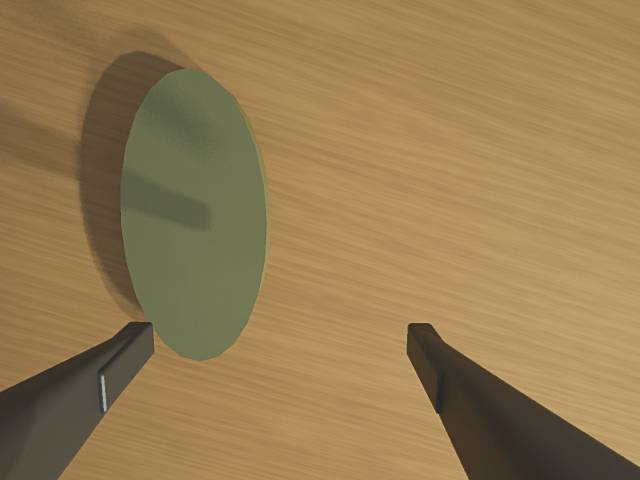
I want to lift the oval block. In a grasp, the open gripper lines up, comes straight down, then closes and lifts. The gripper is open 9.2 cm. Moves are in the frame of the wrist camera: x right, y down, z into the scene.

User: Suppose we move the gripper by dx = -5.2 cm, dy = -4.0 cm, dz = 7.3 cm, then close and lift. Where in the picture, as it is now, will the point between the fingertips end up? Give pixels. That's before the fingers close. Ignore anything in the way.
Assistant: (194, 231)

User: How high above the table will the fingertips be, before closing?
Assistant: 1.8 cm

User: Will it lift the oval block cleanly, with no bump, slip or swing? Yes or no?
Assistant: Yes
